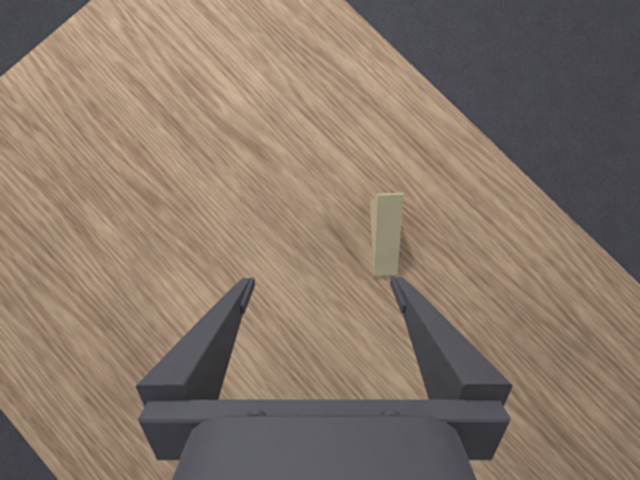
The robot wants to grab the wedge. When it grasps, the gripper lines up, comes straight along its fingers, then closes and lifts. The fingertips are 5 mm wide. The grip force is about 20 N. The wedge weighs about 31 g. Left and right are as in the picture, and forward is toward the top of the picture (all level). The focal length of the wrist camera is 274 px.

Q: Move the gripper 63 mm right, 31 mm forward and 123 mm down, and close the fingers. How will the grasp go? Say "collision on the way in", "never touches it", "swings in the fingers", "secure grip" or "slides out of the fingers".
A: secure grip

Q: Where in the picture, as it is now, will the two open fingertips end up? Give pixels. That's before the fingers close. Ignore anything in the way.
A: (351, 239) and (423, 239)

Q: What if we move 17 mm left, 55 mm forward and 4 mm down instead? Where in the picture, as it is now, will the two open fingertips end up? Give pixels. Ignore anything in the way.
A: (228, 179) and (355, 178)

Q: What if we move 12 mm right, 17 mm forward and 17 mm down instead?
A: (282, 249) and (402, 248)
